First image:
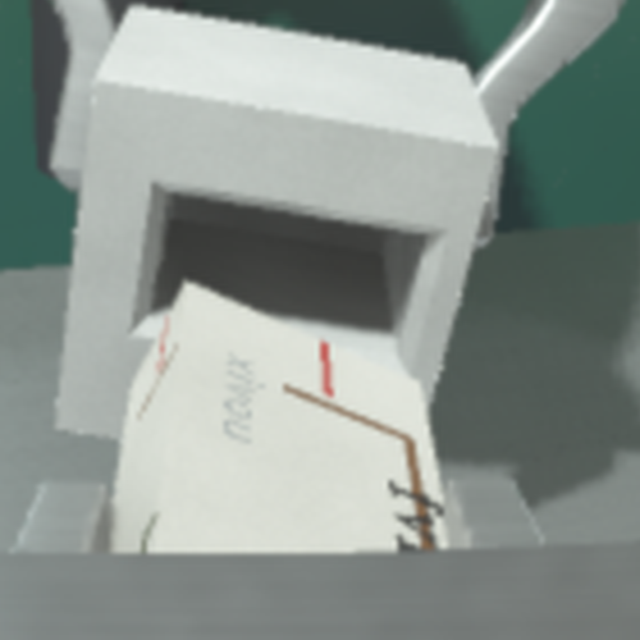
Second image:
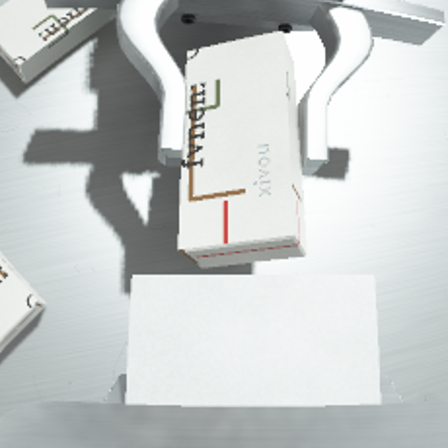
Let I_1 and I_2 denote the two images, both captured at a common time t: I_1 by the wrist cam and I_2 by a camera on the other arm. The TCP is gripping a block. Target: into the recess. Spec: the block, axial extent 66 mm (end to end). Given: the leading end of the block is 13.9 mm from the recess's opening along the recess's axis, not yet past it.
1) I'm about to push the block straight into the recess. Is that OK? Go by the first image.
Not yet. Roll the block 17 degrees counterclockwise, as seen from its tail end. Move the block 0.9 mm right and 5.7 mm closer to the camera. Then guide it straight in.

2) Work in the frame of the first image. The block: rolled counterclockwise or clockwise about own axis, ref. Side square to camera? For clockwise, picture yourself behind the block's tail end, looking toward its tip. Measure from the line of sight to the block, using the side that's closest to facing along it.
clockwise

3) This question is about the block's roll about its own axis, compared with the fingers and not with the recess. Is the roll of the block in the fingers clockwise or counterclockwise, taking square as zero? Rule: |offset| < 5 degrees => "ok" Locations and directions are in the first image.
clockwise

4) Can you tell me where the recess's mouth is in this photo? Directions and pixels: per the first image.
[285, 283]

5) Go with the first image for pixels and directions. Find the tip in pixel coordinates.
[276, 381]

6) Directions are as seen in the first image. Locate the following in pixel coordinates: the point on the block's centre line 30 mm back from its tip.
[278, 545]

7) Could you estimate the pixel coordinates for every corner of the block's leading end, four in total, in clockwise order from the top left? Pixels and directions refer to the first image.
[189, 285], [412, 381], [355, 468], [139, 379]

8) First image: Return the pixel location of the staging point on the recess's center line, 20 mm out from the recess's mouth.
[284, 366]

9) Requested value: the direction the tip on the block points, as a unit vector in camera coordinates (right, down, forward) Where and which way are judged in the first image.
[-0.02, -0.43, 0.90]

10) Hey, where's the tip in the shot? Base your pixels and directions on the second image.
[244, 254]

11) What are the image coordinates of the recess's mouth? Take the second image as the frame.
[243, 301]

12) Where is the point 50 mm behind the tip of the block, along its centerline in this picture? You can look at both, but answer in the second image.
[241, 95]

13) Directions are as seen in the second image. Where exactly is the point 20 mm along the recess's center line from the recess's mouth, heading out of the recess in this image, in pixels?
[243, 224]

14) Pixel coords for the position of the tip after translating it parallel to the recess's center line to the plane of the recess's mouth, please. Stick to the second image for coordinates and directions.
[243, 307]

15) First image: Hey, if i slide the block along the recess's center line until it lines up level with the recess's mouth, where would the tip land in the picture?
[277, 323]

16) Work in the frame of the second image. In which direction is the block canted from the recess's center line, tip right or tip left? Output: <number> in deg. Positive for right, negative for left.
+1

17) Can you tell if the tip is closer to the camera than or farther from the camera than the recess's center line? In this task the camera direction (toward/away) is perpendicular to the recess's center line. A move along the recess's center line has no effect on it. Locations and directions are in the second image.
farther

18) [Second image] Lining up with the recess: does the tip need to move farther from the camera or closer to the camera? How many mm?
closer, 5.8 mm
